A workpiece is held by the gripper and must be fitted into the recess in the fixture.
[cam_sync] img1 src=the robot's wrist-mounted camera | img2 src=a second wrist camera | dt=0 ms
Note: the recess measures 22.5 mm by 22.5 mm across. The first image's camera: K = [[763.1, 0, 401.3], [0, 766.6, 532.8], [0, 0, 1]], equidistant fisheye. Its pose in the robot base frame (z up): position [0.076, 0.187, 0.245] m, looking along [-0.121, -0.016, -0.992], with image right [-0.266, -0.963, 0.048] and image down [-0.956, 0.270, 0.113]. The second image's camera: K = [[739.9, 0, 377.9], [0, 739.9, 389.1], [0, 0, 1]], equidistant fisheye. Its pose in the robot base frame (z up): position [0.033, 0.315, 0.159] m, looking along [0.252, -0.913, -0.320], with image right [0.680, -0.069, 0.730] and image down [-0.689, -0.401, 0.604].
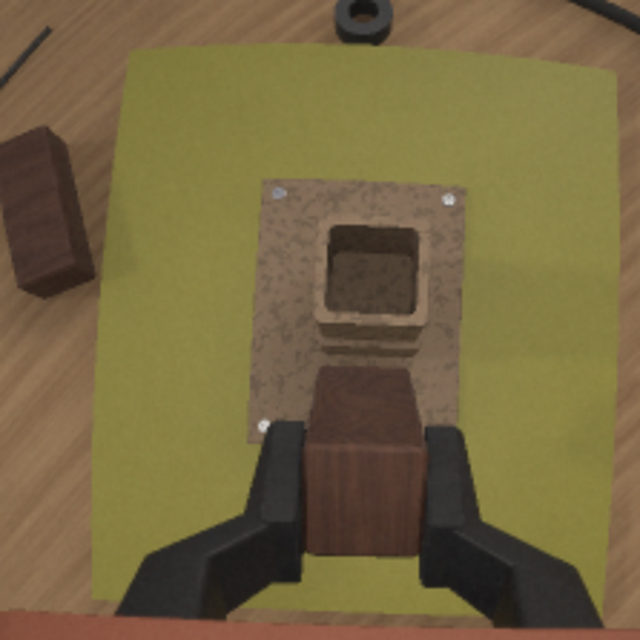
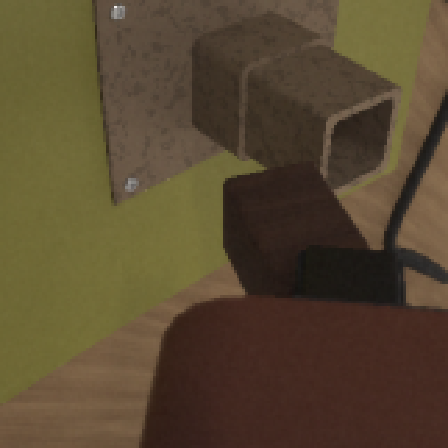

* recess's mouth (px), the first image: (372, 269)
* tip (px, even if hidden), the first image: (362, 409)
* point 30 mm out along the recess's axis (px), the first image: (373, 236)
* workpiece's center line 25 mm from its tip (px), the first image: (363, 446)
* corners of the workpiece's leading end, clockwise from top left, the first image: (322, 367), (406, 370), (402, 449), (320, 447)
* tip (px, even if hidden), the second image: (266, 204)
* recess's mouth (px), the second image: (359, 145)
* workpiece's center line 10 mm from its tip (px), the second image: (282, 232)
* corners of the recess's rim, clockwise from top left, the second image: (333, 123), (395, 96), (382, 165), (323, 196)
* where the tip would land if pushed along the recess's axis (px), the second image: (255, 196)
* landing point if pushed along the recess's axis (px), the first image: (362, 410)
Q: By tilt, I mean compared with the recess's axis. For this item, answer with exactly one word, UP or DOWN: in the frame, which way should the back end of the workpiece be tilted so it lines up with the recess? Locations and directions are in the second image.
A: UP
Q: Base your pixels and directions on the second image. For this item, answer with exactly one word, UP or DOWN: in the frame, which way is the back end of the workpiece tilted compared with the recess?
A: DOWN
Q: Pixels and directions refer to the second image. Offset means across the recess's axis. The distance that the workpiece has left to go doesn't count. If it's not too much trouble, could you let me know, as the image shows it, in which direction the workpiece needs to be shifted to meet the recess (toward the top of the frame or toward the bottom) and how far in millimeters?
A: Toward the top of the frame, 24.2 mm
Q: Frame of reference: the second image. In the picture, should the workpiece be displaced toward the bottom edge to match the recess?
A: No
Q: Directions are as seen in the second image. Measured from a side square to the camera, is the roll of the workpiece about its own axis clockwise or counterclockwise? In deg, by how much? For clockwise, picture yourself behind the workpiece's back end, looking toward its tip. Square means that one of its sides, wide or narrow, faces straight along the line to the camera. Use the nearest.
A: 24° clockwise
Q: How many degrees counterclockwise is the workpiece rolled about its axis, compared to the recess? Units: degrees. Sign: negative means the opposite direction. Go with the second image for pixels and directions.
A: 1
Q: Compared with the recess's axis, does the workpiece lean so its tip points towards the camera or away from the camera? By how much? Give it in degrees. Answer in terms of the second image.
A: 14° away
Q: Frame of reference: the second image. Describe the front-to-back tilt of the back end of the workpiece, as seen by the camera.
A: Leaning toward the camera
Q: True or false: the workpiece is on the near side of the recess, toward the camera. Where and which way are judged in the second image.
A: True
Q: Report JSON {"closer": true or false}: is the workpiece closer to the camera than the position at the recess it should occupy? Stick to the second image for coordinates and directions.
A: {"closer": true}
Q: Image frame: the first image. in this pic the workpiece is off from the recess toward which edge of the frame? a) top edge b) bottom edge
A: b
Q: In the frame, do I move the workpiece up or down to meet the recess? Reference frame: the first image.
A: up
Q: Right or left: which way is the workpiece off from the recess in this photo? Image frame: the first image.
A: It's off to the left.
